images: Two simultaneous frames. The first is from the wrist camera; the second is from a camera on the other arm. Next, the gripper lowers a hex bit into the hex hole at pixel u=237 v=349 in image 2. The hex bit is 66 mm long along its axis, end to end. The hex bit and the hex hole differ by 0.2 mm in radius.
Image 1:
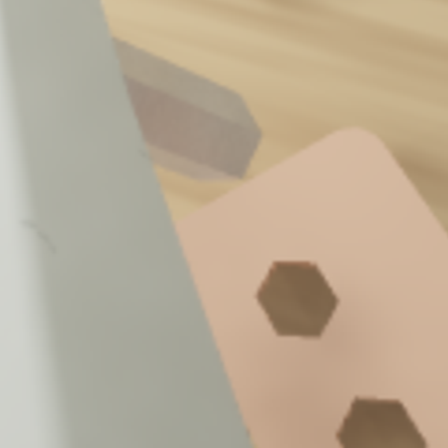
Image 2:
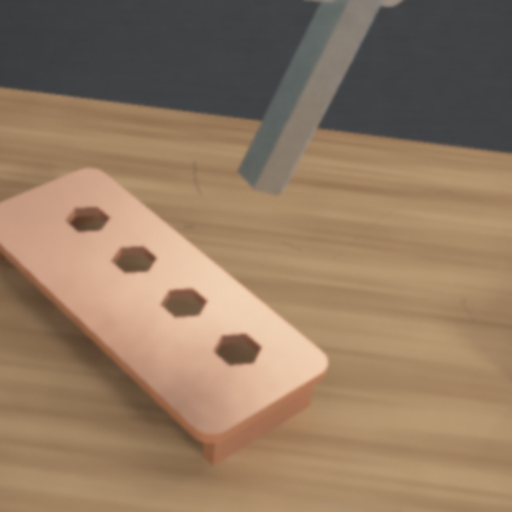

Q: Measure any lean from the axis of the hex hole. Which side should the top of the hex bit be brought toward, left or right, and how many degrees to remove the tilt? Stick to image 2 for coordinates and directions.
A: Left, 19.3°
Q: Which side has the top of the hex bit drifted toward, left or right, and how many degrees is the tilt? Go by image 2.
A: Right, 19.3°
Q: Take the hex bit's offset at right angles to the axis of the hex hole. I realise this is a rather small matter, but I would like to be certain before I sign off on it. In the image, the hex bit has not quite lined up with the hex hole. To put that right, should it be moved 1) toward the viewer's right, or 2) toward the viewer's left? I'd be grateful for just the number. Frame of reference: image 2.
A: 2
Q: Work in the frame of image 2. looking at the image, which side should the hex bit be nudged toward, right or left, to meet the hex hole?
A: left
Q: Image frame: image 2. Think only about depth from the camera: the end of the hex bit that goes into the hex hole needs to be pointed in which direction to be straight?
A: Away from the camera
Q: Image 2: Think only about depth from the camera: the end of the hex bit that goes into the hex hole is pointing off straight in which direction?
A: Toward the camera
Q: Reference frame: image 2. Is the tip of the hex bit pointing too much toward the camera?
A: Yes
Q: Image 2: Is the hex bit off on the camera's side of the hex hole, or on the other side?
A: the camera's side
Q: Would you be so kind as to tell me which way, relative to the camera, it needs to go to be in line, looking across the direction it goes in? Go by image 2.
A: Away from the camera
